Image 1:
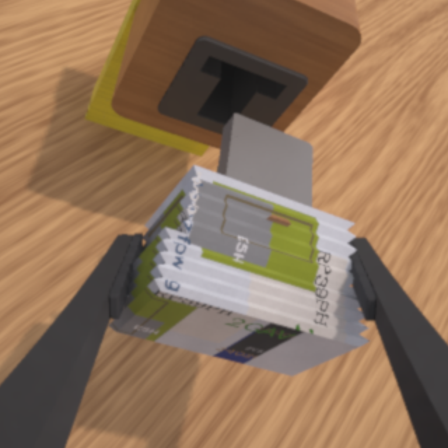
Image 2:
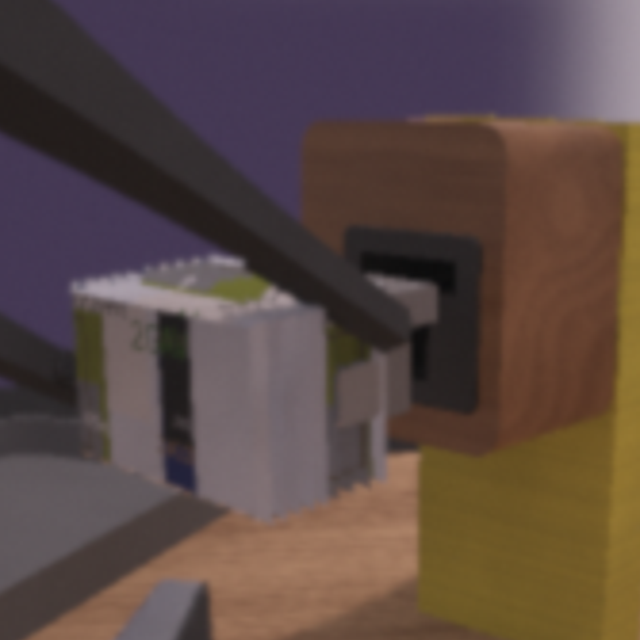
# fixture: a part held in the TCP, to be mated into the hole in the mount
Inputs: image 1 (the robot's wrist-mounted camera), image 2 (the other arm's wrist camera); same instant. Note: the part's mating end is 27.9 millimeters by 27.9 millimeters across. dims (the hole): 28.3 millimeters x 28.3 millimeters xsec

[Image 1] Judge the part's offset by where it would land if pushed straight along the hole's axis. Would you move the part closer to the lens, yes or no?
Yes
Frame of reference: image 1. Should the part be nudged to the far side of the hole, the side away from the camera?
No
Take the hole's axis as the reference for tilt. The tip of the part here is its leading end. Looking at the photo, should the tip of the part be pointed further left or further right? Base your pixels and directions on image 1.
It should be pointed further left.
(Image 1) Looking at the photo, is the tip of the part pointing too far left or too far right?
It's pointing too far right.
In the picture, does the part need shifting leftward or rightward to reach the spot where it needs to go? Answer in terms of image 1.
It needs shifting leftward.
